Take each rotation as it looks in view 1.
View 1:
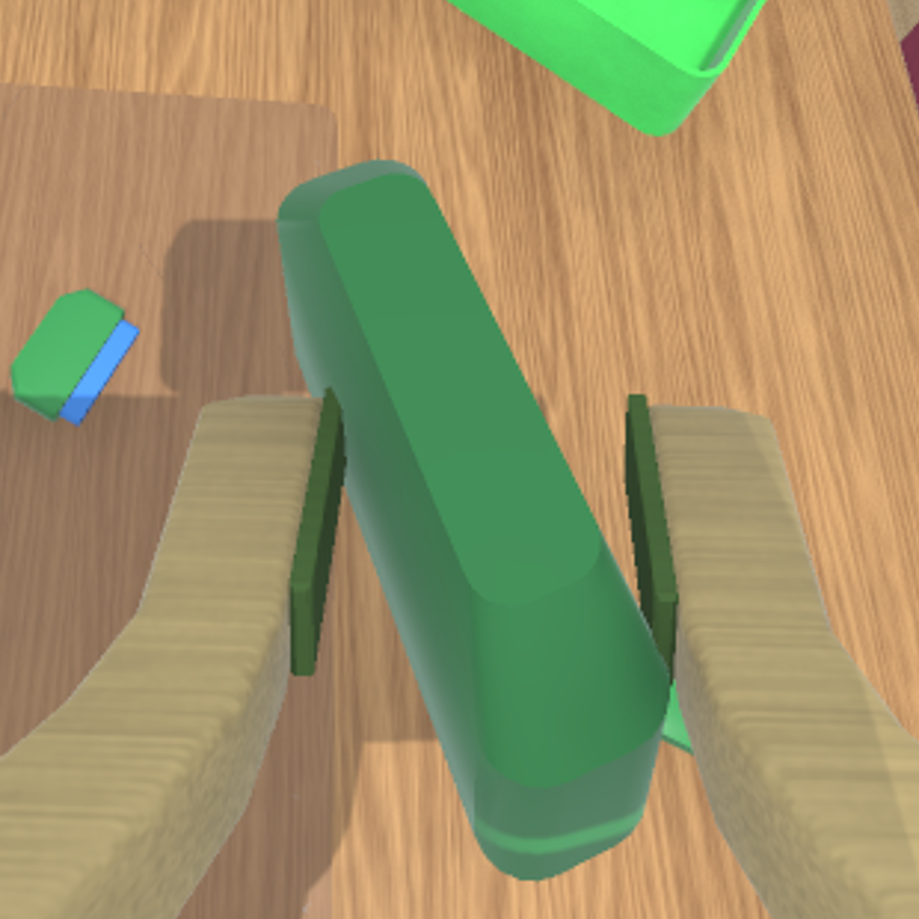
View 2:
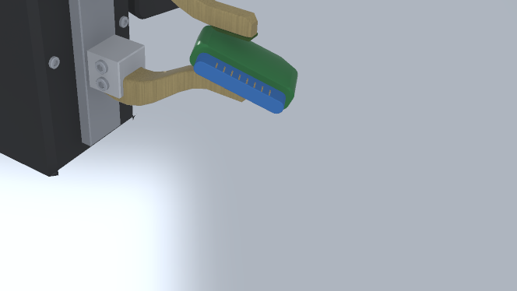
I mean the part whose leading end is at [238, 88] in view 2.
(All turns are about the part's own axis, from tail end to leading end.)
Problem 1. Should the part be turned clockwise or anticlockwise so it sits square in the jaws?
Clockwise

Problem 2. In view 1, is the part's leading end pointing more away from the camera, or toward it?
Away
